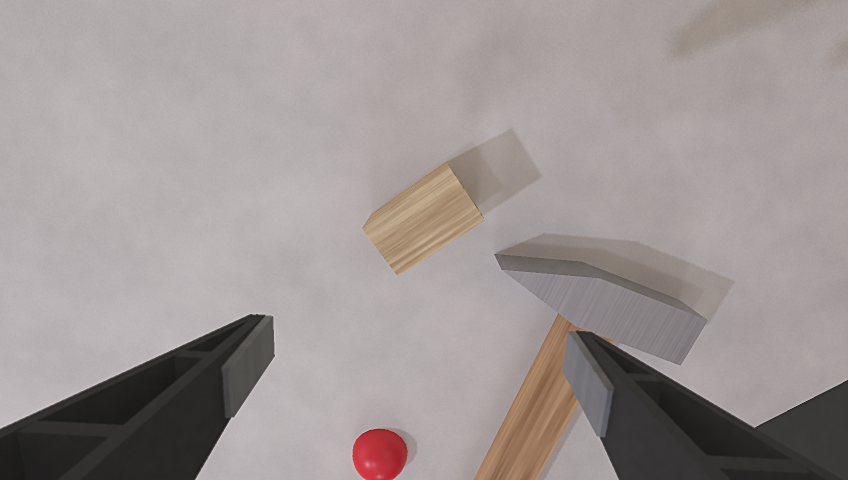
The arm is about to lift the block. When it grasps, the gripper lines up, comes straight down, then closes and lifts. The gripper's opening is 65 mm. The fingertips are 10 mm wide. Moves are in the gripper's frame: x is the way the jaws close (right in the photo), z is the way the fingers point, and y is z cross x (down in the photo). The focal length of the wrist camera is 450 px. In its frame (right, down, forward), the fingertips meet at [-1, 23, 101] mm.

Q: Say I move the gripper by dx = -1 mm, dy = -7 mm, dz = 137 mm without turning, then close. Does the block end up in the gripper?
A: Yes.

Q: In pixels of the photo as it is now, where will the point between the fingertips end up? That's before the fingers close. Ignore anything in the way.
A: [424, 202]

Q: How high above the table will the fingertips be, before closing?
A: 23 mm
